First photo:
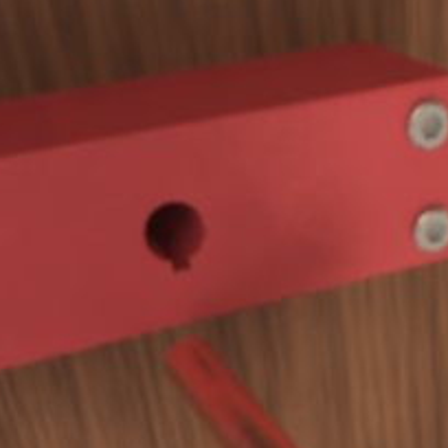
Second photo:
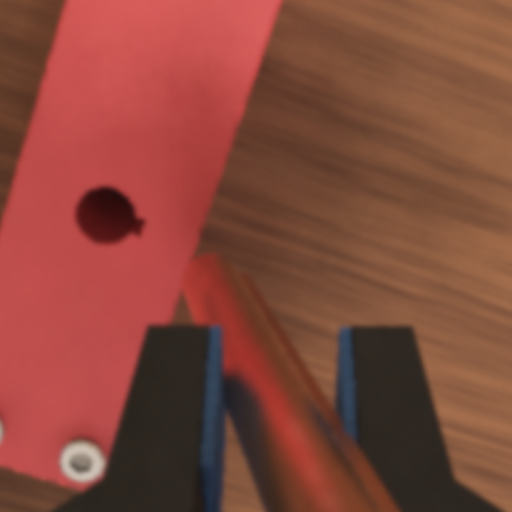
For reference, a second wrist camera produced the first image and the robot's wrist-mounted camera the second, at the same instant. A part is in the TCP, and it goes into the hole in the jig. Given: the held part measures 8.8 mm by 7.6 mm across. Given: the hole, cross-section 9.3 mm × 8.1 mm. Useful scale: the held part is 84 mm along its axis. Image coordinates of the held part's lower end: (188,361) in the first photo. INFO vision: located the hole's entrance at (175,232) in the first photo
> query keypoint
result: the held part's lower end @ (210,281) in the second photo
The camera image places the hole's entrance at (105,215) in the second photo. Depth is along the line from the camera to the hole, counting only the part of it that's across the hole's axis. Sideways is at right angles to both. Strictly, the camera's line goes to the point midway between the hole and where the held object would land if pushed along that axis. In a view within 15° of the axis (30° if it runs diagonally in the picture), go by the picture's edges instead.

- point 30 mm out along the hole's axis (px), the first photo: (247,317)
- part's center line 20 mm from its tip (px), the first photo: (254,443)
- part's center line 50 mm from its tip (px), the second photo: (273,414)
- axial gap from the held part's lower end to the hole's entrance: 4.7 mm
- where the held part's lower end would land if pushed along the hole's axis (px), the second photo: (212,271)
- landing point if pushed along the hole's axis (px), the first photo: (179,347)
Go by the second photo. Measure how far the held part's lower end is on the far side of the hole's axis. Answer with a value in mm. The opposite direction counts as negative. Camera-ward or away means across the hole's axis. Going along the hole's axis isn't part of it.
1.4
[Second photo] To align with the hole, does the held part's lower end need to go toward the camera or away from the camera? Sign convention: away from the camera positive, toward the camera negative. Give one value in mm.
-1.4
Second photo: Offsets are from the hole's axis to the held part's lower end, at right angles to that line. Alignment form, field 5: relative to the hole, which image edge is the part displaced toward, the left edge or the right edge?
Right edge
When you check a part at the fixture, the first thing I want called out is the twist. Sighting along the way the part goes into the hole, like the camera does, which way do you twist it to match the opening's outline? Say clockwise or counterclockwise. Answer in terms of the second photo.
clockwise
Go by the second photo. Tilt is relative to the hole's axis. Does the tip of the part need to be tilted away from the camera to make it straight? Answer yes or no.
no
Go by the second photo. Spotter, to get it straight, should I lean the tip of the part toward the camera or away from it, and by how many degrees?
Toward the camera, 7°
